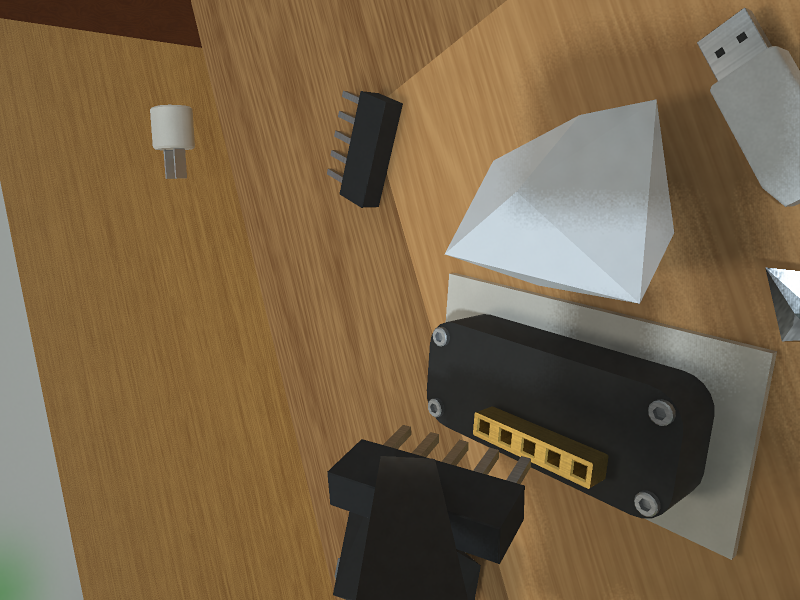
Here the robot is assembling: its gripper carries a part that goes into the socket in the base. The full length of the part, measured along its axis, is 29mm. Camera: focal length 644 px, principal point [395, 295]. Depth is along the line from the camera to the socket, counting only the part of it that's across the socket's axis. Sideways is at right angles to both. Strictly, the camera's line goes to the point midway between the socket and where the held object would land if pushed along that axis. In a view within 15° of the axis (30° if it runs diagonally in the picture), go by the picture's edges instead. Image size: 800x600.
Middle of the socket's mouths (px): [528, 447]
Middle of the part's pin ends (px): [463, 444]
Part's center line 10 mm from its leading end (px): [446, 466]
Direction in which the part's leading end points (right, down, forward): [0.49, -0.32, 0.81]
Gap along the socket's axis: 25.9 mm
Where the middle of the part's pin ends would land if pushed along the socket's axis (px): [526, 419]
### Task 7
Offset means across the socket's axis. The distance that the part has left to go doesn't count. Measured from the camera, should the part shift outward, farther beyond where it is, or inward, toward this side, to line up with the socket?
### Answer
Outward
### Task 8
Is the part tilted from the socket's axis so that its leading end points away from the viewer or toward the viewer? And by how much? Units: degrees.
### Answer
9° away
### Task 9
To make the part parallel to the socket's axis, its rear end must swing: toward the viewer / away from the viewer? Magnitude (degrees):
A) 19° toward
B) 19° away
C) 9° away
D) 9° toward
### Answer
C
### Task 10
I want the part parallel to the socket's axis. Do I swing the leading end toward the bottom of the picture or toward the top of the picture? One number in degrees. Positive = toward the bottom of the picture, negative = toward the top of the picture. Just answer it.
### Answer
18
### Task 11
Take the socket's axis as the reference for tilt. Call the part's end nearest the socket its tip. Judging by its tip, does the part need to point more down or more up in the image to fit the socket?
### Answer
down
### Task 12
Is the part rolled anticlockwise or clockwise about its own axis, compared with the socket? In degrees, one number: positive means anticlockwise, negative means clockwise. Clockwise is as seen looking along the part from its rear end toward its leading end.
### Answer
0
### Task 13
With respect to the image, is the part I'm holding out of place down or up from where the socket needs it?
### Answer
up
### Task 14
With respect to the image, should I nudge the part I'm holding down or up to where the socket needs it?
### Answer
down
